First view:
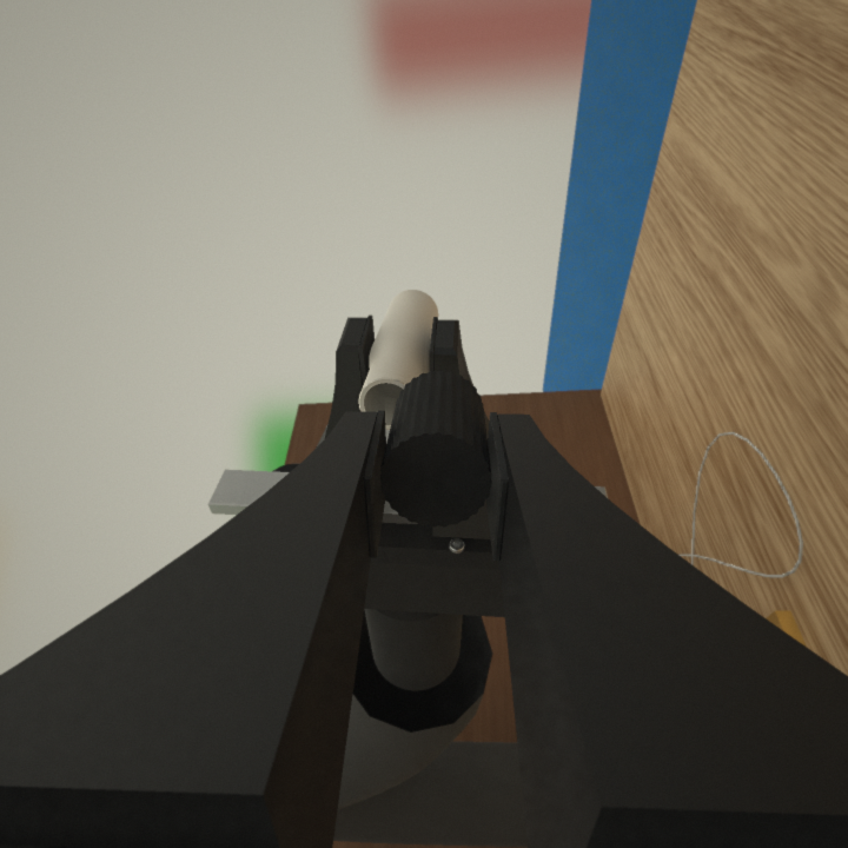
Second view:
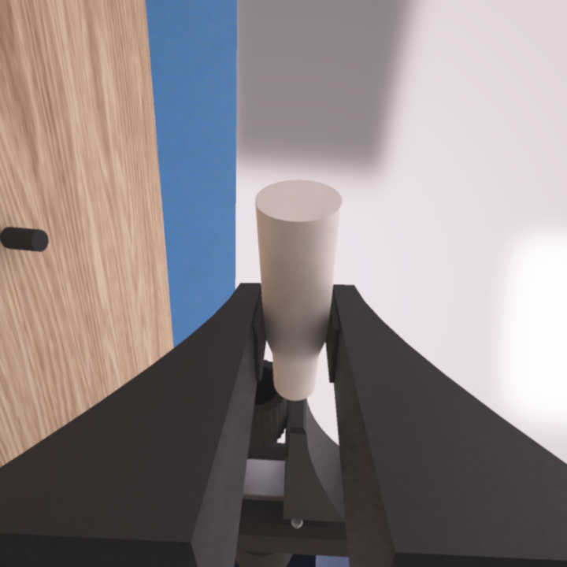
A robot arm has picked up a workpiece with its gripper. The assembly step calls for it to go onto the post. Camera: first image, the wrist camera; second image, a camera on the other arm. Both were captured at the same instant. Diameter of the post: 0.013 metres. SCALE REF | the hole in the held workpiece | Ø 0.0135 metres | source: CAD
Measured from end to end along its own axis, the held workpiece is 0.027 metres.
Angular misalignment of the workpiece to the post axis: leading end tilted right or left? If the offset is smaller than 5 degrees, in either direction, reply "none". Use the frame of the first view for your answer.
none
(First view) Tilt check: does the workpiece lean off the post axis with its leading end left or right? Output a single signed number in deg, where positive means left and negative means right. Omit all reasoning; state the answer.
+0.6
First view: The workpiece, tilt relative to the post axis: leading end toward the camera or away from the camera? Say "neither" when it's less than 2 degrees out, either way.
away
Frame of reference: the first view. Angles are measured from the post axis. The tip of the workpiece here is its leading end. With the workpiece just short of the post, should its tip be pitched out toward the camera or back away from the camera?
Out toward the camera
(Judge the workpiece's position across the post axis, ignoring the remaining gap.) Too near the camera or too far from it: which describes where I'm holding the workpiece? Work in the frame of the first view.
Too near the camera.
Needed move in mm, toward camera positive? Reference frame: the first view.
-2.7 mm
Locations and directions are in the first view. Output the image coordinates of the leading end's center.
(439, 411)
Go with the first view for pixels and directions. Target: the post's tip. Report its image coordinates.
(387, 404)
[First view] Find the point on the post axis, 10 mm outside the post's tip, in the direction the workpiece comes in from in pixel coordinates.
(381, 427)
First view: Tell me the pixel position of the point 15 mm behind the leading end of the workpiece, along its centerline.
(437, 445)
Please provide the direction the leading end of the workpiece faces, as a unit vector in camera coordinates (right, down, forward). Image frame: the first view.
[0.05, -0.46, 0.89]
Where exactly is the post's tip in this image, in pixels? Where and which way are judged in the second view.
(295, 381)
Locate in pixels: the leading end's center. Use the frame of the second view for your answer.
(258, 384)
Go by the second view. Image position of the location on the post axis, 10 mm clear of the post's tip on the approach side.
(294, 398)
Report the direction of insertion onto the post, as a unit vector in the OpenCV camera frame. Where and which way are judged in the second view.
[-0.01, -0.75, -0.66]
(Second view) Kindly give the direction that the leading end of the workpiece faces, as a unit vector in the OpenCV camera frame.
[0.01, -0.71, -0.71]
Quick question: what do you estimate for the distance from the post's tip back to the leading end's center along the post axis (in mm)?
3.3
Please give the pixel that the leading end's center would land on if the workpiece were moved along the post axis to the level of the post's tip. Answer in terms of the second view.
(257, 378)
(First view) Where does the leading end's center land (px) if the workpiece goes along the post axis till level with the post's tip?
(440, 404)
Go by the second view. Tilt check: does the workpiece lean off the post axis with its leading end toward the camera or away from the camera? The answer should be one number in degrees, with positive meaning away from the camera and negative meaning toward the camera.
-3.5
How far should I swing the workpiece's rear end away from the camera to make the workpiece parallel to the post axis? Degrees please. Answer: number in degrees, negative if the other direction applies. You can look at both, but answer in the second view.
-3.5
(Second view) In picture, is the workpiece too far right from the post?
No
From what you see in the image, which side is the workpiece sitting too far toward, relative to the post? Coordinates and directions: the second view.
The left
